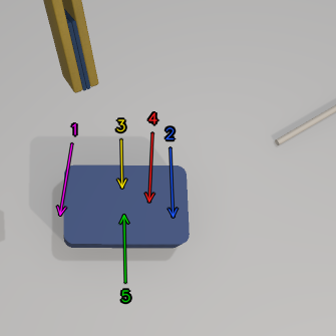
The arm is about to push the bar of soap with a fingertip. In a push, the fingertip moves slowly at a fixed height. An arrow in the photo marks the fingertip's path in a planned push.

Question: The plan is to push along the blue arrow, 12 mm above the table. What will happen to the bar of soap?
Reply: It slides, and turns clockwise by about 35° (seen from above).
